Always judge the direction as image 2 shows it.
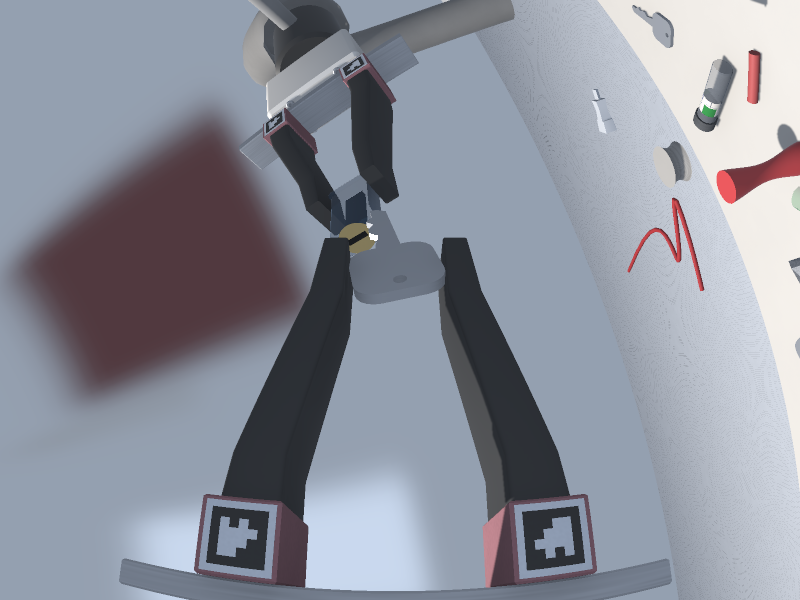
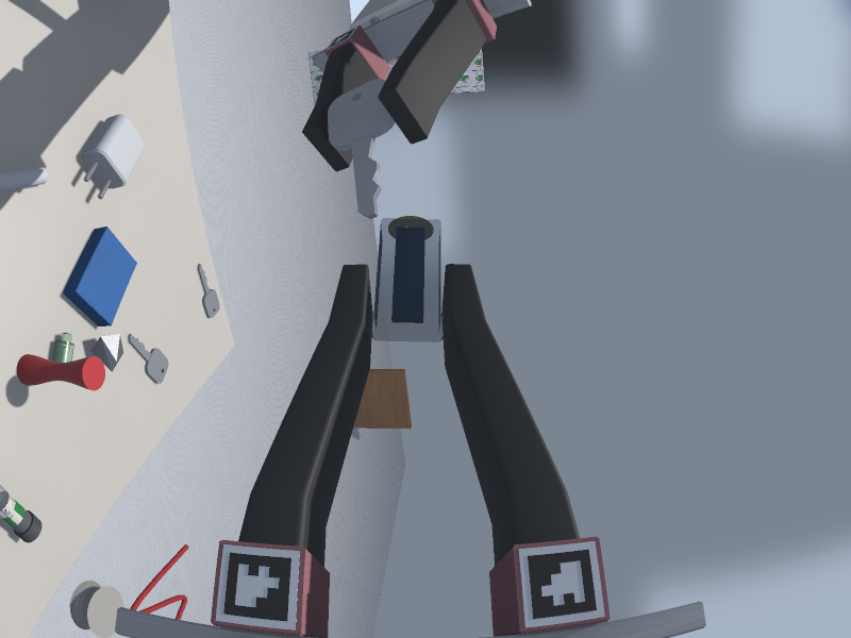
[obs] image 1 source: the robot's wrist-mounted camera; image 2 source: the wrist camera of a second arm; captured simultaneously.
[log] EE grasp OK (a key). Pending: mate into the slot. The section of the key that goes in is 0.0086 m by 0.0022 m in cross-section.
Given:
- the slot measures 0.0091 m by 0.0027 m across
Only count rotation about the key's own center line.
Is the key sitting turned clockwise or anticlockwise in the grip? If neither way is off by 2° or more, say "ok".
clockwise
